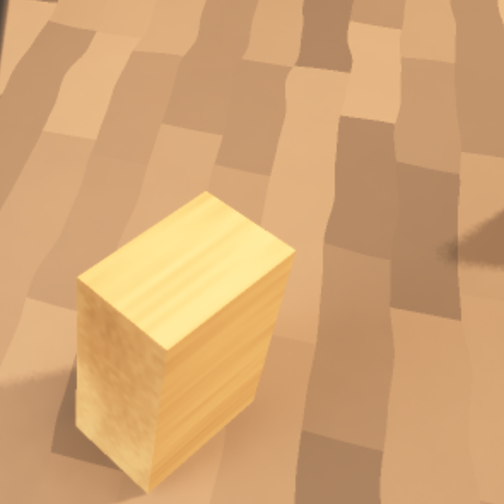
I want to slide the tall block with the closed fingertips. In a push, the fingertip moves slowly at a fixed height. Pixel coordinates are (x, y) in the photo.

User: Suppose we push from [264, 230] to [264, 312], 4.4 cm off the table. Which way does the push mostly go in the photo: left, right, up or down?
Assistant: down

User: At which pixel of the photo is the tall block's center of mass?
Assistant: [176, 346]

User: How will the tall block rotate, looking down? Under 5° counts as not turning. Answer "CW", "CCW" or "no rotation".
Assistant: CW
